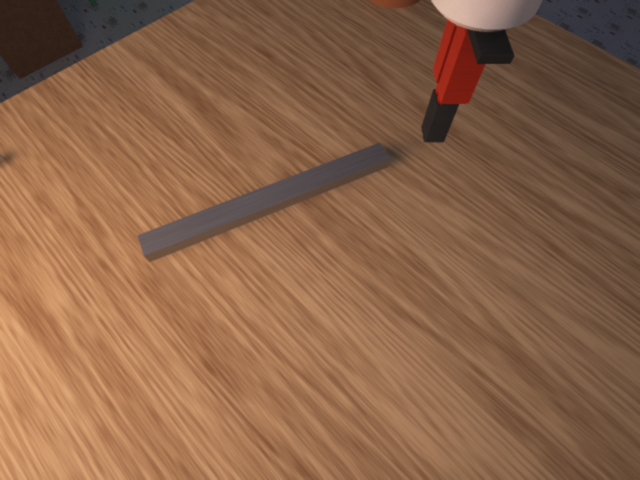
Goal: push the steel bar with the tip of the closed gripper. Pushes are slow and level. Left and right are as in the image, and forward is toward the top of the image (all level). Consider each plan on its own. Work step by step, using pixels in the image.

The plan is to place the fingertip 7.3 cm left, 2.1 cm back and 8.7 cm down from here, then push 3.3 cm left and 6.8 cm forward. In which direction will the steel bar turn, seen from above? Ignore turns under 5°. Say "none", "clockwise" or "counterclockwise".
Center of mass: (271, 198)
Path: (339, 211) to (307, 156)
Looking along the push, its line passes 5.6 cm right of the center of mass.
Pushing on the right turns it counterclockwise.
Answer: counterclockwise

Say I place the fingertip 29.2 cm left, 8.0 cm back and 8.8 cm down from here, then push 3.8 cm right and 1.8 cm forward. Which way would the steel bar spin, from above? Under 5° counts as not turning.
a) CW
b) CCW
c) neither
Center of mass: (271, 198)
Path: (103, 266) to (148, 248)
The line of the push goes through the center of mass.
That leaves almost no lever to turn it.
Answer: c

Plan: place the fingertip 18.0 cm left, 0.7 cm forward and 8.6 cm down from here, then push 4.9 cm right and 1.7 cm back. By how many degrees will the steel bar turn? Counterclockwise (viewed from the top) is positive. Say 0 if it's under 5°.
Center of mass: (271, 198)
Path: (234, 186) to (282, 201)
Looking along the push, its line passes 0.1 cm left of the center of mass.
That leaves almost no lever to turn it.
Answer: 0
